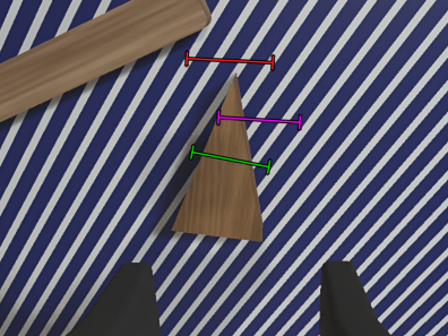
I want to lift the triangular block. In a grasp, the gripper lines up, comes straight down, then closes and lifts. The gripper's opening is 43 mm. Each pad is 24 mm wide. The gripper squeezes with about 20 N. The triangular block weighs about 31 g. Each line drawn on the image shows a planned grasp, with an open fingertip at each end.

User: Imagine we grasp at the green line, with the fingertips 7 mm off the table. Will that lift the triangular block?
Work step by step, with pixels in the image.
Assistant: Open fingertips: [192, 152] and [268, 166]
Way in: clear.
The fingers overlap it by 16 mm from their tips.
Width at the pads: 32 mm
Once gripped, the pads press on it about 15° from head-on.
Weight: about 31 g
Center of mass: [223, 181], 11 mm horizontally from the middle of where it's gripped
The pads can hold that.
Answer: Yes.
